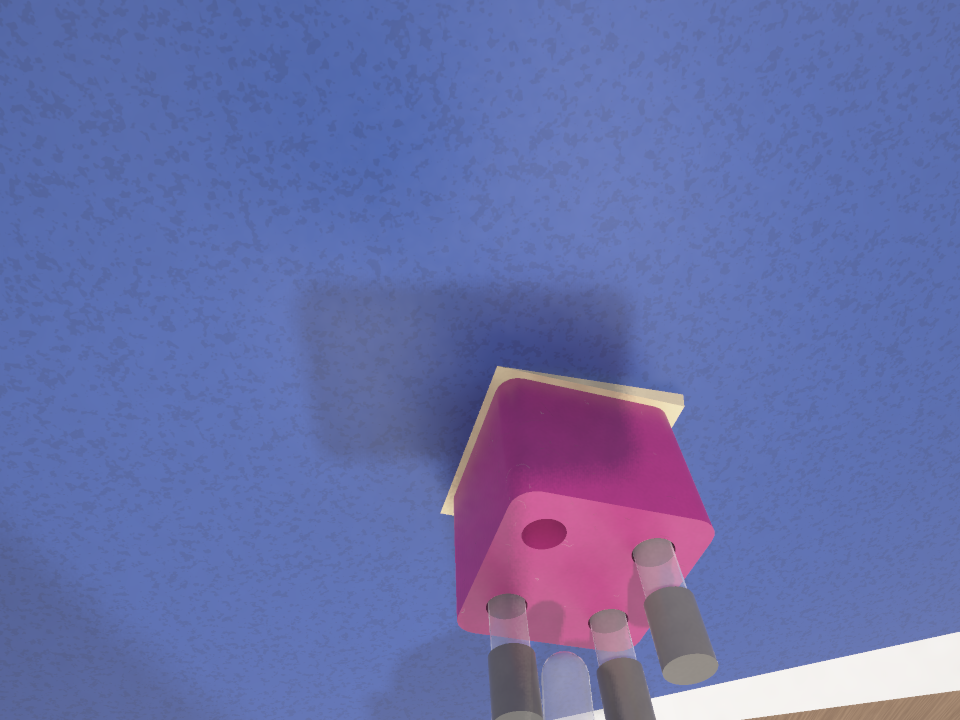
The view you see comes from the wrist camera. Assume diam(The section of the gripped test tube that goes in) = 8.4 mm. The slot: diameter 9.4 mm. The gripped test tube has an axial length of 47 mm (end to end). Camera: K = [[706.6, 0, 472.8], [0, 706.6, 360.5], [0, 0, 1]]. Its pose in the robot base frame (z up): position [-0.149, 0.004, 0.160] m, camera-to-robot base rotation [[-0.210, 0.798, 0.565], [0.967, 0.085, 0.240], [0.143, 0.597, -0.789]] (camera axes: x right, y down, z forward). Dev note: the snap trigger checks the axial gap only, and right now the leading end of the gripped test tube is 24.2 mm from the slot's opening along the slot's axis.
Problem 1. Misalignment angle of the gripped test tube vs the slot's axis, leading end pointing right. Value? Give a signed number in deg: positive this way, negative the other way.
+4
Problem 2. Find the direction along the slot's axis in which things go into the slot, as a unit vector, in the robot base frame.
[0.01, 0.10, -0.99]
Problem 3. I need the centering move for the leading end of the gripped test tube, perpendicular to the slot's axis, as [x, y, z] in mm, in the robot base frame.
[-4.8, -1.8, -0.2]
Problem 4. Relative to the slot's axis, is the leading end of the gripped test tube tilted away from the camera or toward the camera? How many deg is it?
8° away
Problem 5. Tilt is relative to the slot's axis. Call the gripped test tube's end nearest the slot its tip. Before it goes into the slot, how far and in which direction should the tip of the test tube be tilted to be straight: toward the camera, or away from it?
8° toward the camera
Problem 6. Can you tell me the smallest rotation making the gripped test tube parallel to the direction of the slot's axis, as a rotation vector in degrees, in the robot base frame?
[-6, 6, 1]
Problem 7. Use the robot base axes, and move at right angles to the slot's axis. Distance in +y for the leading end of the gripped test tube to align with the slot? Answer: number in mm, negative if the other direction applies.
-1.8
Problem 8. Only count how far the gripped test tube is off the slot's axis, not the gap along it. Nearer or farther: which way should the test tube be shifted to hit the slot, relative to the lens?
Nearer
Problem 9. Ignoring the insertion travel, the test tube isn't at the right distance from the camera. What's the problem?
It's too far from the camera.
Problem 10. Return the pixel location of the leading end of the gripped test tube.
(563, 657)
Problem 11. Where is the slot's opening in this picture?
(544, 534)
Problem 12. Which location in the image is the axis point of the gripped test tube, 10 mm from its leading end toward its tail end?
(567, 707)
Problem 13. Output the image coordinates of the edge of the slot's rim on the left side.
(521, 537)
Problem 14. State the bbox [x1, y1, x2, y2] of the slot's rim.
[521, 518, 566, 549]
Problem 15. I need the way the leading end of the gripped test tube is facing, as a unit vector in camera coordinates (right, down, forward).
[0.04, -0.48, 0.88]
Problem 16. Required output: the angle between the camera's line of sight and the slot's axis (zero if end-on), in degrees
50
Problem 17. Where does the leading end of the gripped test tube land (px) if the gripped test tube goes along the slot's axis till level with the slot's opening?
(546, 550)
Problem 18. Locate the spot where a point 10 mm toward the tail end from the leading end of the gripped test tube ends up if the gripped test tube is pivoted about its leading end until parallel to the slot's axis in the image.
(572, 711)
